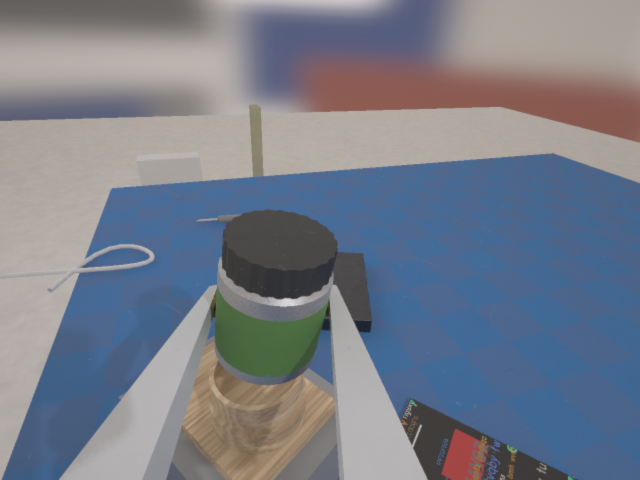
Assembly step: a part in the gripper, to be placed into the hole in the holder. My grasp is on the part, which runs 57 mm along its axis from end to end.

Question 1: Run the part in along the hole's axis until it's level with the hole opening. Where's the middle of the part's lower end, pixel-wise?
(268,403)
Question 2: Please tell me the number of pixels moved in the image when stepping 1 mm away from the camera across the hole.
1.5
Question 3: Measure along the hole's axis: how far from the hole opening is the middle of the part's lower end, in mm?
39.4 mm
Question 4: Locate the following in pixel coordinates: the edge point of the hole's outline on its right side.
(298,364)
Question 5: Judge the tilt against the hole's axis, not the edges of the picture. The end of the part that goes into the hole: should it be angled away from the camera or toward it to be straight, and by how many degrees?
Toward the camera, 3°
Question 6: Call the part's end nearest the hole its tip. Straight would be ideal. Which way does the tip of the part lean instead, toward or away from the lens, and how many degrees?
Away from the lens, 3°
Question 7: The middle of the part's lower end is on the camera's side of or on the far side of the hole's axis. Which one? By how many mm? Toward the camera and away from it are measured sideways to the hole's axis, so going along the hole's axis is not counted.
camera's side, 22.2 mm
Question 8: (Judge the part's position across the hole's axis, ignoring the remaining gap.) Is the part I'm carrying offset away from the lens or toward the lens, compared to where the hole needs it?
It's offset toward the lens.
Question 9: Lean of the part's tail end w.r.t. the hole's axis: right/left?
right
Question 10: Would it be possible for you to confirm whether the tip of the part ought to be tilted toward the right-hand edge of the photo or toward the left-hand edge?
It ought to be tilted toward the right-hand edge.
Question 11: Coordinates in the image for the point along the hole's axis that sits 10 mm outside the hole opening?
(256,355)
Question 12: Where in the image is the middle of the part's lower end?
(265,345)
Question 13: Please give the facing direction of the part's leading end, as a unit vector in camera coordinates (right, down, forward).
[-0.18, 0.85, 0.50]
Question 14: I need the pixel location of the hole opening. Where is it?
(256,368)
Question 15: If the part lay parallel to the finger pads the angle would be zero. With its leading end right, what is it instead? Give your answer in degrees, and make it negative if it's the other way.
-10
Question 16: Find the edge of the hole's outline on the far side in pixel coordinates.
(255,338)
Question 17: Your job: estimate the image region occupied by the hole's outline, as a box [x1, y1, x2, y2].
[213, 338, 298, 405]
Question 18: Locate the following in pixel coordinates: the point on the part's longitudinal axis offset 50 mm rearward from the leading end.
(279,252)
